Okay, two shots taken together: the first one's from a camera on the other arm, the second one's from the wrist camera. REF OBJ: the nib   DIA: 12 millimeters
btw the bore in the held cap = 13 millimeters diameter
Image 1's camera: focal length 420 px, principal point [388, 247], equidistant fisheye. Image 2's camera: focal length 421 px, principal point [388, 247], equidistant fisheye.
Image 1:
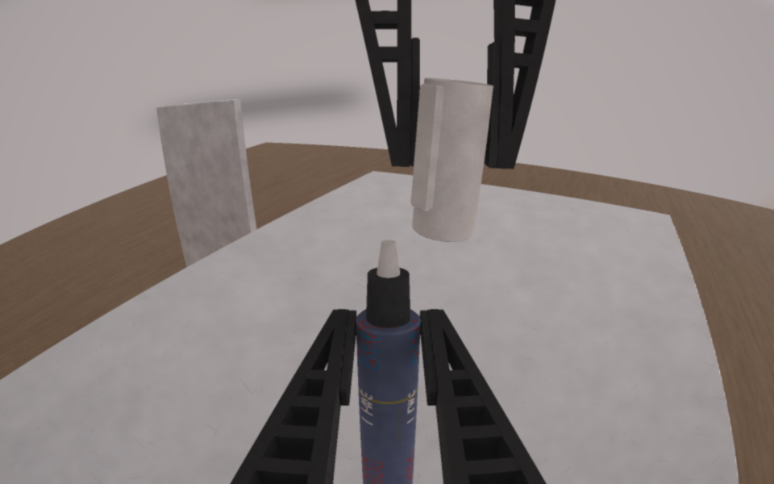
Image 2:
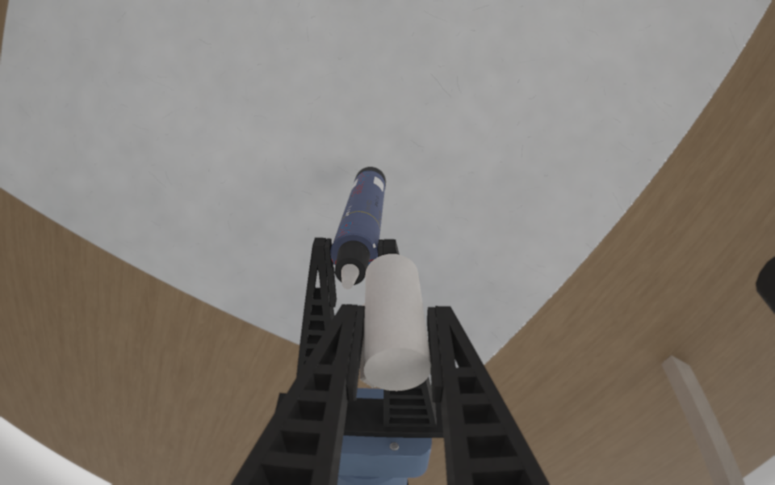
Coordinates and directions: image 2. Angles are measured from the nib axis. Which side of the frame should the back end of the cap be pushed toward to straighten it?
Left
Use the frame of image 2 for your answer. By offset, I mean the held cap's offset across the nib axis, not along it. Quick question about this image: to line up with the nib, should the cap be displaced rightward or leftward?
It should be displaced leftward.
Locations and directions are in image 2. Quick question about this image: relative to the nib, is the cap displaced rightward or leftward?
It's displaced rightward.
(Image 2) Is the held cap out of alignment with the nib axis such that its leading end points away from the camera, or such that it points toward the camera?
Toward
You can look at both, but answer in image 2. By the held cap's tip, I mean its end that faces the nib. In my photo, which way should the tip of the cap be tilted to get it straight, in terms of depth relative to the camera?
Away from the camera
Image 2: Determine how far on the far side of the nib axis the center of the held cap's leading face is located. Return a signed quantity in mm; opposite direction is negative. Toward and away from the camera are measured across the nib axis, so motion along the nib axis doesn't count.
-6.7
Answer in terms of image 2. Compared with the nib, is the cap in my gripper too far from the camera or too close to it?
It's too close to the camera.
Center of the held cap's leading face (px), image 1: [442, 229]
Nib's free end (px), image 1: [388, 241]
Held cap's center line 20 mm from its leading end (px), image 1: [451, 154]
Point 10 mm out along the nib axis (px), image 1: [388, 202]
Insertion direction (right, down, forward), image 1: [0.00, 0.95, 0.30]
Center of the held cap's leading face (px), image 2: [391, 275]
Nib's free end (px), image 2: [347, 284]
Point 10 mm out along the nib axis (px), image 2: [343, 301]
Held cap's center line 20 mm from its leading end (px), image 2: [394, 319]
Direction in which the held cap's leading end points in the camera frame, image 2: [-0.03, -0.56, 0.83]
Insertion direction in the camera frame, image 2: [0.02, -0.43, 0.90]
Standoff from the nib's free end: 2.0 mm
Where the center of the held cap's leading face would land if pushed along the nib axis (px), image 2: [391, 272]
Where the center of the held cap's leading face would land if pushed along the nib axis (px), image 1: [442, 236]
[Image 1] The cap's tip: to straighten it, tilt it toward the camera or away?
Toward, by 8°.
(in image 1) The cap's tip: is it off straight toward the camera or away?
Away, by 8°.
